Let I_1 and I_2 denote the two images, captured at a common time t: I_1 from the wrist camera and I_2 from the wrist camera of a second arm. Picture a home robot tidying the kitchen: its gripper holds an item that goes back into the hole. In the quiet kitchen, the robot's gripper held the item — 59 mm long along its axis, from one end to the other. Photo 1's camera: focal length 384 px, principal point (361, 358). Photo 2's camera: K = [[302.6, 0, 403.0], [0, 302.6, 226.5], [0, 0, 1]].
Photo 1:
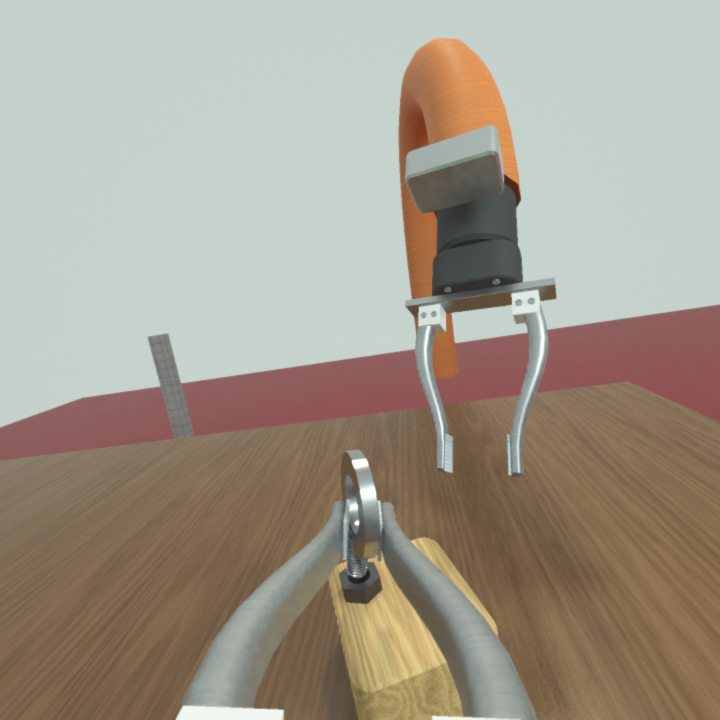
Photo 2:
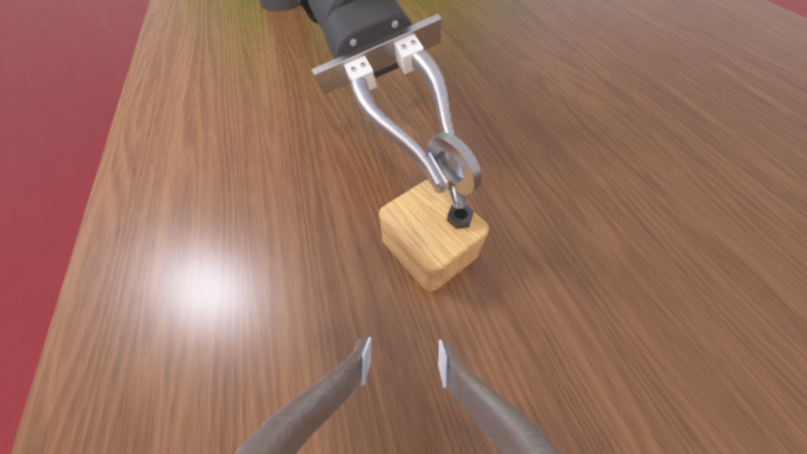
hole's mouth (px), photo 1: (359, 574)
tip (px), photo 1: (356, 569)
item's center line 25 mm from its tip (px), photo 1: (357, 526)
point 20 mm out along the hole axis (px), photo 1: (351, 537)
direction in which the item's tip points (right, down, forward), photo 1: [-0.02, 0.94, 0.35]
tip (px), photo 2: (459, 203)
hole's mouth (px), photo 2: (460, 213)
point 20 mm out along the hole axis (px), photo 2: (465, 196)
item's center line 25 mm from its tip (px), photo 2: (455, 179)
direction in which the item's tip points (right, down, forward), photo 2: [0.24, 0.60, 0.76]
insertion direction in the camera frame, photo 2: [0.01, 0.55, 0.83]
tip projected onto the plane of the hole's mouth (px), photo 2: (457, 209)
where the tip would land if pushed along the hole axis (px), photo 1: (359, 581)
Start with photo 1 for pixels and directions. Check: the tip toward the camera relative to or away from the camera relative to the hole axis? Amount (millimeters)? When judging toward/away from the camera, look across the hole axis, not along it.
4 mm toward
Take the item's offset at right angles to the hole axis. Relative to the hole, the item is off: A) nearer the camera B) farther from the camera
A
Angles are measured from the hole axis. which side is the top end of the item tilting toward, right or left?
right
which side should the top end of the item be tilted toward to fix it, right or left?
left
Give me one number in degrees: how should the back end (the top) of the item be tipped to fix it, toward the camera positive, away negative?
-12°
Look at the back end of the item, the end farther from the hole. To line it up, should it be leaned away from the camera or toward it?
Away
